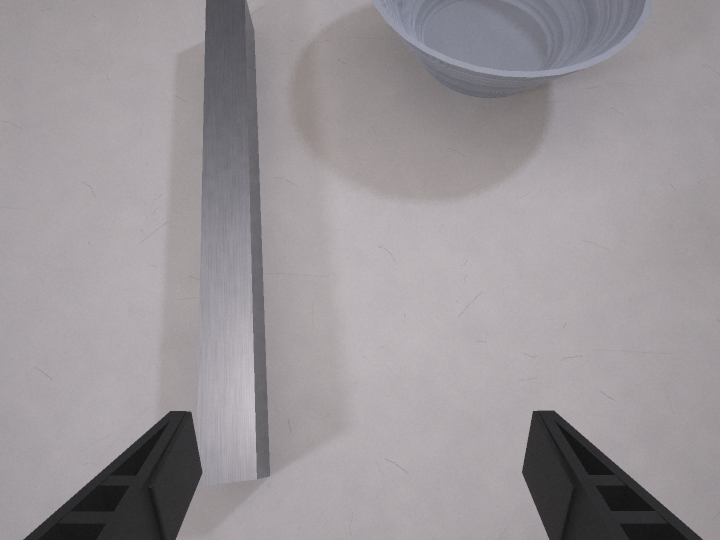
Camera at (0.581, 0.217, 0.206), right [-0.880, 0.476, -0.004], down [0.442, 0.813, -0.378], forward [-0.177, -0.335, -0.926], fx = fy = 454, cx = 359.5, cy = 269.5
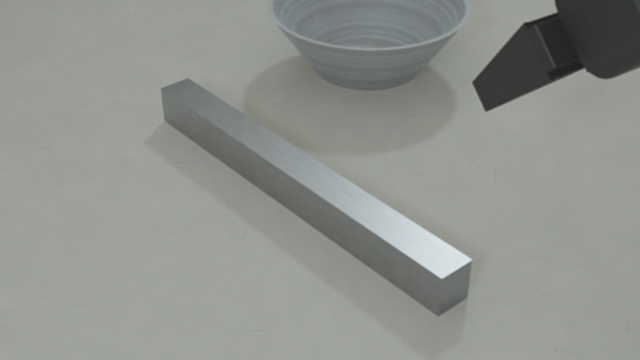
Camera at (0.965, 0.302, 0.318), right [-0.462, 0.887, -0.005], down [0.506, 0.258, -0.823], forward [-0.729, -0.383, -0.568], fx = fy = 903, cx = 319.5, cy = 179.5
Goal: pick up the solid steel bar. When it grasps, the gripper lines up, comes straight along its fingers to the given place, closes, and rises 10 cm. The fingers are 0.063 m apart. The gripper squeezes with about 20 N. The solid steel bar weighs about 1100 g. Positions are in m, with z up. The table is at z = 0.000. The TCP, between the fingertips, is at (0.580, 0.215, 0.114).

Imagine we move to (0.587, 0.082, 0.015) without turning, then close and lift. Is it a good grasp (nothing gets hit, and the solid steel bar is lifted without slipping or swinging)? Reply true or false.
true

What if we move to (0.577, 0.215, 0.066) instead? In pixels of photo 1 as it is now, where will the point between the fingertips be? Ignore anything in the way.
(370, 442)
